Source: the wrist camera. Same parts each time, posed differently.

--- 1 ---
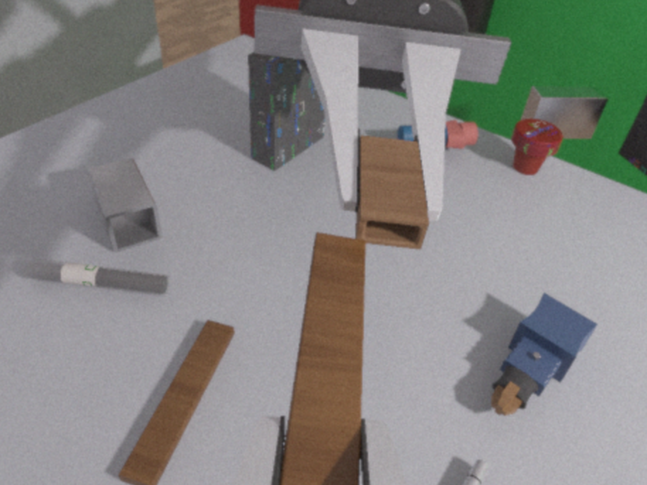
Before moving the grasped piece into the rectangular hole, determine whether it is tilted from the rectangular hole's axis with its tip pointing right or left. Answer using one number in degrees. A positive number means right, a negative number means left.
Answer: 1
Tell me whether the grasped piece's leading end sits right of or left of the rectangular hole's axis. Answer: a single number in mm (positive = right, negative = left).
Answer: -16
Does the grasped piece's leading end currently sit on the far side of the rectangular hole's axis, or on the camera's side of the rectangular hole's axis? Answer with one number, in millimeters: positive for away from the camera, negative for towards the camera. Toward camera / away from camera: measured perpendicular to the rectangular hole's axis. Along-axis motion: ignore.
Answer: 4
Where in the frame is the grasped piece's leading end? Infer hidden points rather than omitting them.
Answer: (339, 243)

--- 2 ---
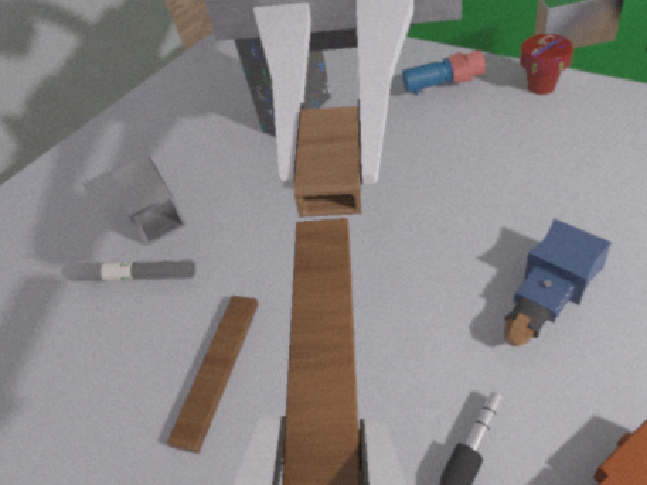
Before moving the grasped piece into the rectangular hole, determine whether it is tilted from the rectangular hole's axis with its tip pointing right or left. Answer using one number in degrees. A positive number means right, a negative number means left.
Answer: -1
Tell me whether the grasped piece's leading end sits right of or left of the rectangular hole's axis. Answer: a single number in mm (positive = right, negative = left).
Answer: -1
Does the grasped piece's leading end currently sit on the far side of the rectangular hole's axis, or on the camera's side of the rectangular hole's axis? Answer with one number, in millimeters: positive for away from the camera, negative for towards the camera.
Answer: -2
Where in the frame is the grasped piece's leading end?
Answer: (322, 227)
